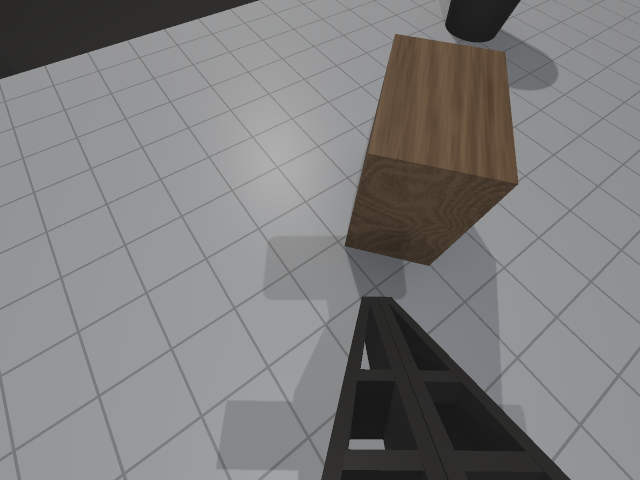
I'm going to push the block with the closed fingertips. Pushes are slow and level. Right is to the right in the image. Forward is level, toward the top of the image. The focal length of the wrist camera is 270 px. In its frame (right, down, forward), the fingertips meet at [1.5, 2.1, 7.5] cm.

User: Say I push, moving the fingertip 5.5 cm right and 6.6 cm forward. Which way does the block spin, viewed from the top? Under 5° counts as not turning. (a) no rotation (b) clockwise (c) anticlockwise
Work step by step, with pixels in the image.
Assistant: The push goes from [374, 316] to [499, 143].
In the image, it goes mostly up.
The center of mass is at [413, 162]. Projected to the push's height, it's at [441, 104].
The push's line passes right of the center of mass.
Pushing up, right of the center of mass, turns it counterclockwise.
Answer: c
